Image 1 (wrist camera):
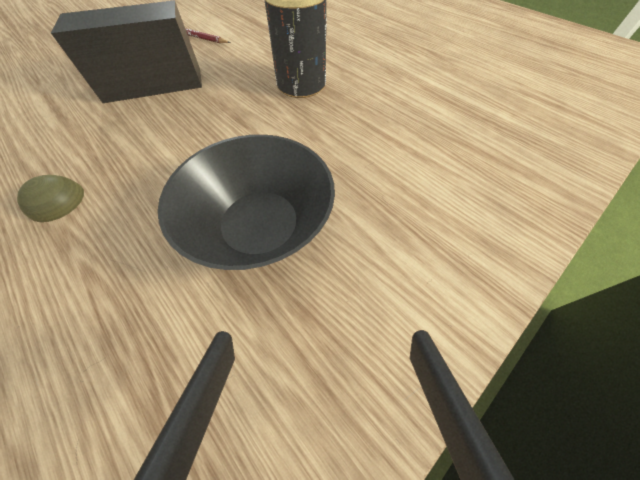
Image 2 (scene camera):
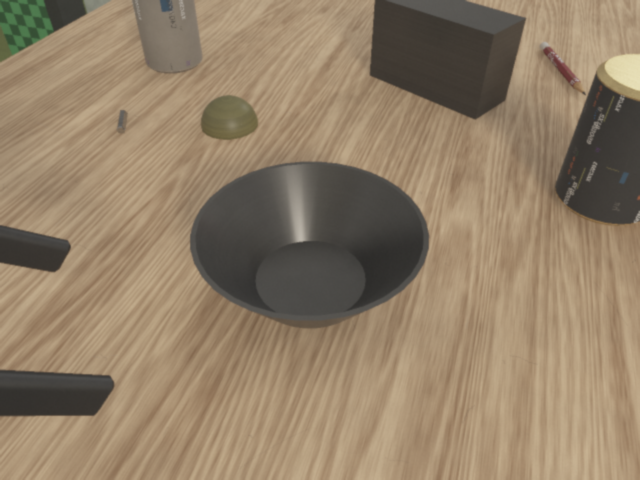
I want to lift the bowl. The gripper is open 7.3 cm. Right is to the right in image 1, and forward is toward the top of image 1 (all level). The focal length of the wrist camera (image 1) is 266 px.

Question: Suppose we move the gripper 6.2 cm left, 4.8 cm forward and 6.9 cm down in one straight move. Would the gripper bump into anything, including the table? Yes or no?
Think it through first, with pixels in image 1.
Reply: Path of the gripper's tip: (322, 344) to (237, 292)
Height above the table: 10.8 cm to 3.9 cm
Nothing is in the way.
Answer: No
